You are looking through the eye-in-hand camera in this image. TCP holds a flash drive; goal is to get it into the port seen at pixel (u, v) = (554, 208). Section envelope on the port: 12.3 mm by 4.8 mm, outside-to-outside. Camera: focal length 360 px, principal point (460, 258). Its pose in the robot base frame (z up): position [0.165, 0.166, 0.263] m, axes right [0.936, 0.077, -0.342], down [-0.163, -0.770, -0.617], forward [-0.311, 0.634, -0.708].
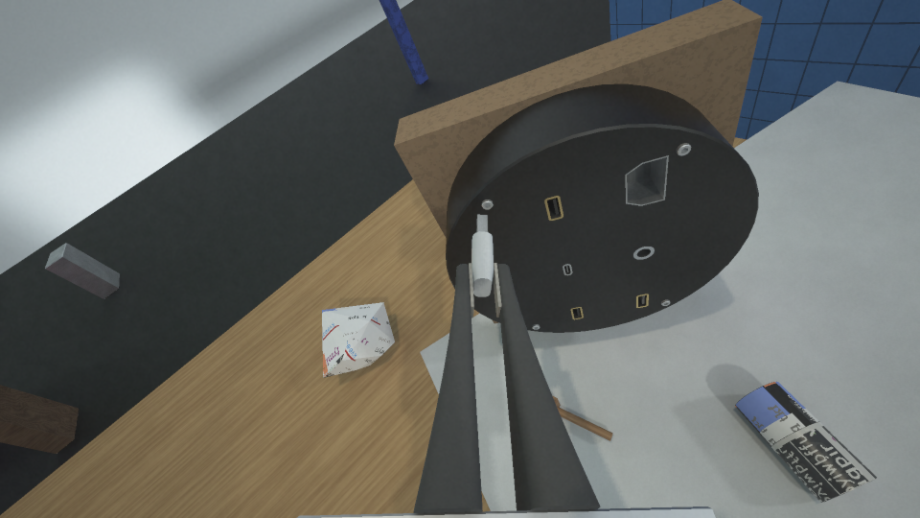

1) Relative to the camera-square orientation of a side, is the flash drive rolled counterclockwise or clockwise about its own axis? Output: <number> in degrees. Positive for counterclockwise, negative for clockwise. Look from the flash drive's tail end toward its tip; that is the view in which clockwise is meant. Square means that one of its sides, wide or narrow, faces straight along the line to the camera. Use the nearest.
-4

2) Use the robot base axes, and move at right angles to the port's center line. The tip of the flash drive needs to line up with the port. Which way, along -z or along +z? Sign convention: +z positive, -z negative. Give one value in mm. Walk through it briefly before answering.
Move right ≈ 33.1 mm, along [0.99, 0.09, -0.11]
Move to the far side ≈ 6.2 mm, along [-0.11, -0.01, -0.99]
z: 33.1 × -0.11 + 6.2 × -0.99 = -9.8 mm
=> -9.8

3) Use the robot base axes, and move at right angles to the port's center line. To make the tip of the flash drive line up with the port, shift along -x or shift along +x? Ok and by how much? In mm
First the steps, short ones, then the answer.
Move right ≈ 33.1 mm, along [0.99, 0.09, -0.11]
Move to the far side ≈ 6.2 mm, along [-0.11, -0.01, -0.99]
x: 33.1 × 0.99 + 6.2 × -0.11 = 32.1 mm
=> 32.1 mm +x

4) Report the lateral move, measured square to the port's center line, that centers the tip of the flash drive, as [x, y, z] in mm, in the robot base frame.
[32.2, 2.9, -9.6]

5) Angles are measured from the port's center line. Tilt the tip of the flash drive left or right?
Left

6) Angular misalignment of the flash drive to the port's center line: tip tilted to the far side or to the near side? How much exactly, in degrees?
1 deg to the far side

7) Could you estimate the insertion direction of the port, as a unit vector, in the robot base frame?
[-0.09, 1.00, 0.00]

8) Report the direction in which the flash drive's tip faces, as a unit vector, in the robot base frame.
[-0.06, 1.00, -0.02]

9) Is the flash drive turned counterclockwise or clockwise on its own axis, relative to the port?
clockwise

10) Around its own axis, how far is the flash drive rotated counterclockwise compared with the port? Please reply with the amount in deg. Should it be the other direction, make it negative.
-21
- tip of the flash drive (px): (481, 224)
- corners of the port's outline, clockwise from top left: (546, 200), (557, 197), (561, 216), (551, 219)
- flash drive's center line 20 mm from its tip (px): (482, 257)
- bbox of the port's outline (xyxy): [546, 197, 561, 219]
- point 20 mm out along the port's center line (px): (562, 239)
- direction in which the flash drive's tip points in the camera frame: [0.03, -0.74, 0.67]
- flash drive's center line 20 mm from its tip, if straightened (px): (483, 258)
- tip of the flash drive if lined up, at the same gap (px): (557, 220)
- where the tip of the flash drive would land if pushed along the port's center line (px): (480, 212)
